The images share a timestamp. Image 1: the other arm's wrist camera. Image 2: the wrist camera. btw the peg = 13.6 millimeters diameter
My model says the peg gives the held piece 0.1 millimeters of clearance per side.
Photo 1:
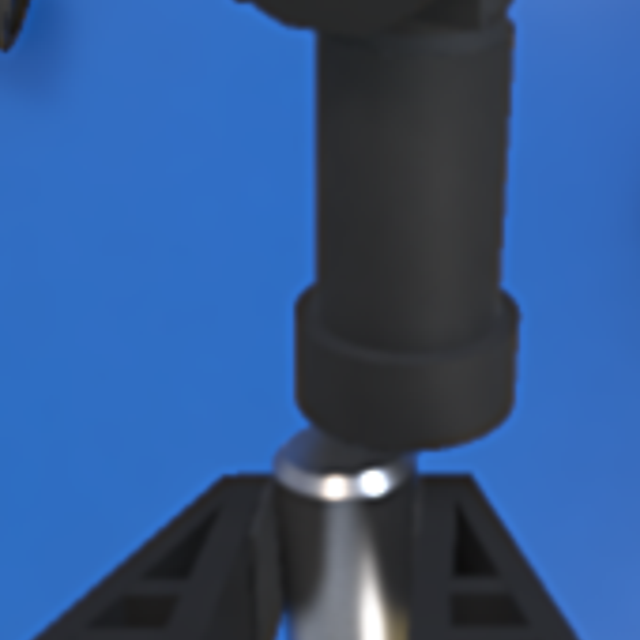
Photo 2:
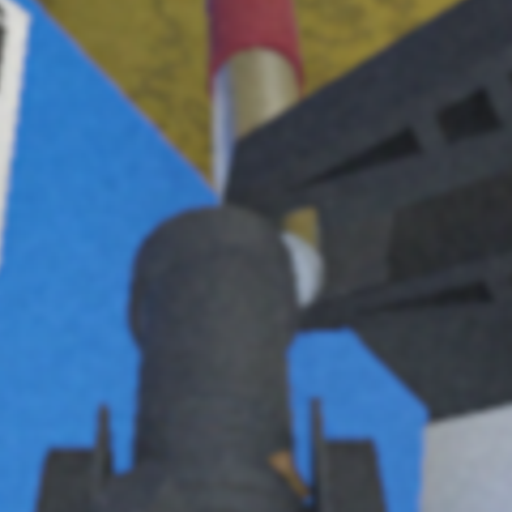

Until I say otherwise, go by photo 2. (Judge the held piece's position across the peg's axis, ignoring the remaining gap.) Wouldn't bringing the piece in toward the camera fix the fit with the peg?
No
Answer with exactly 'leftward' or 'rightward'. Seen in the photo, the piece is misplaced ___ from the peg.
leftward
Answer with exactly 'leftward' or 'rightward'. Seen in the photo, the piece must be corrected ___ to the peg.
rightward
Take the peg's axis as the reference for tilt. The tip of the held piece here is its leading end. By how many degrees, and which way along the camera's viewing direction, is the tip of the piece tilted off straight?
3.4° away from the camera
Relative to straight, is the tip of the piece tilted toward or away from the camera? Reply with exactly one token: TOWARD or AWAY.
AWAY
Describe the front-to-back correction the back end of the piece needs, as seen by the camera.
Leaning away from the camera
